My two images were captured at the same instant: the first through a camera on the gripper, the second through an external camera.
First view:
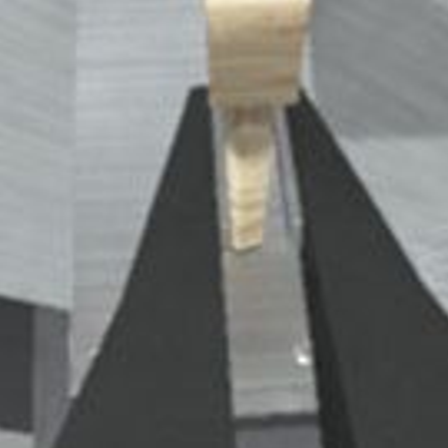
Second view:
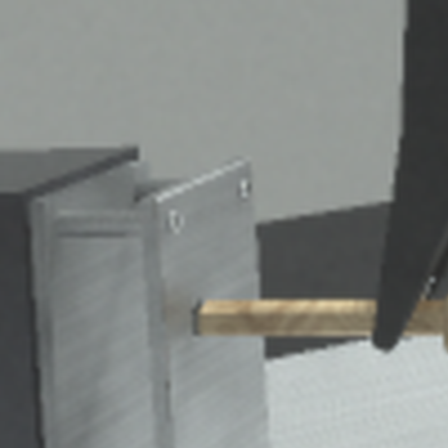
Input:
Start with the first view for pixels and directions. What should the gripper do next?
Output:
It's lined up and straight, so push it straight in.
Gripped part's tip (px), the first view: [244, 231]
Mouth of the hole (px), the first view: [243, 235]
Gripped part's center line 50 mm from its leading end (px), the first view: [250, 76]
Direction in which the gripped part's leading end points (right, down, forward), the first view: [0.02, 0.46, 0.89]
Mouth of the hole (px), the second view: [199, 319]
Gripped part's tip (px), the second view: [206, 319]
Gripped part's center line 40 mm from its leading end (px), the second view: [397, 319]
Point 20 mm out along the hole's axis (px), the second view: [293, 318]
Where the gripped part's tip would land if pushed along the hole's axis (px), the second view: [198, 319]
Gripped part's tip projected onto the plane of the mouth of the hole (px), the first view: [243, 234]
